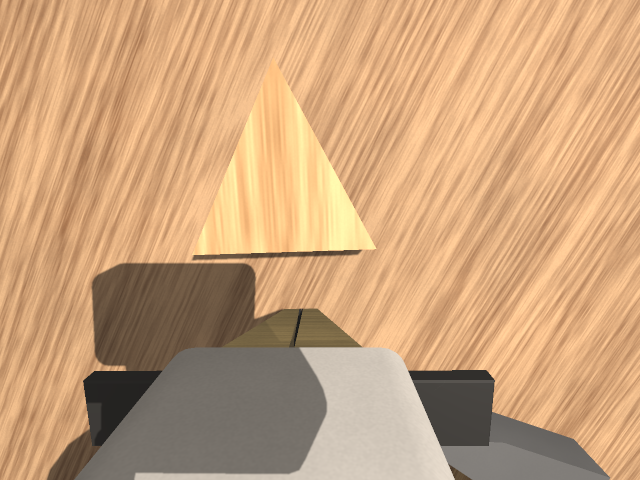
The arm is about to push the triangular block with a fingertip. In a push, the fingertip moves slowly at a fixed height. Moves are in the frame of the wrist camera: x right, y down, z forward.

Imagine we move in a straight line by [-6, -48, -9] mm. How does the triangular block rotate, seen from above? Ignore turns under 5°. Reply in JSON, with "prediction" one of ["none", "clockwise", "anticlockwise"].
{"prediction": "none"}

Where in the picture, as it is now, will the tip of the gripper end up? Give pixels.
[286, 215]

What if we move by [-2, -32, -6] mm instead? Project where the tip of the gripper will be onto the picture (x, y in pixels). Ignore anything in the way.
[297, 251]

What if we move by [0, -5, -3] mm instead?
[301, 312]

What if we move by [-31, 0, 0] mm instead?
[233, 323]
